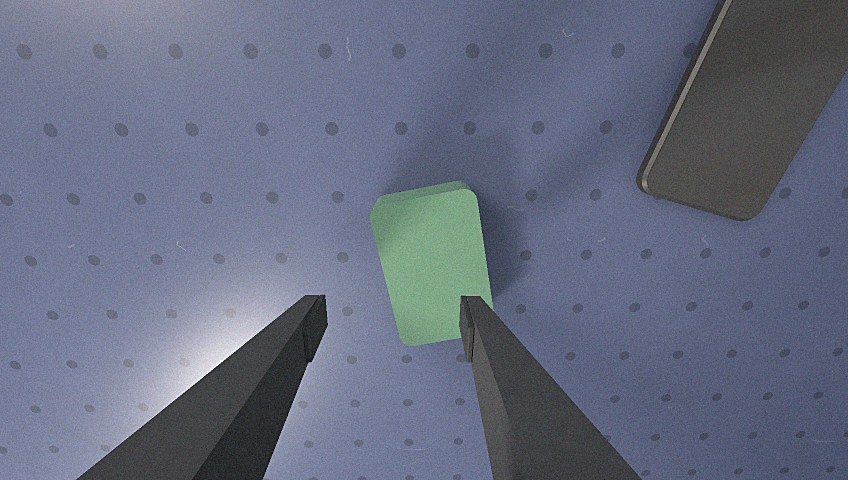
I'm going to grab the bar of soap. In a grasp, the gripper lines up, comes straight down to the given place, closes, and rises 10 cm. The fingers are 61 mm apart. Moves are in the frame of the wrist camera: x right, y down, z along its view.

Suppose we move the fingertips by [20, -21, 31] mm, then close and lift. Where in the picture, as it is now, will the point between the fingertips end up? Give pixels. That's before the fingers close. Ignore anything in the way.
[435, 260]

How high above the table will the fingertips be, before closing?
5 mm

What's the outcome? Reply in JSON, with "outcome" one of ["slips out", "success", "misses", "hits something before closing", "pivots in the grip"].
{"outcome": "success"}

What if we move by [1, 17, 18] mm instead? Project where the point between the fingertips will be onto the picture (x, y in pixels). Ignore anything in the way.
[399, 336]

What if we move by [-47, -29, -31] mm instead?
[260, 248]

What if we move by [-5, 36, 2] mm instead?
[382, 387]
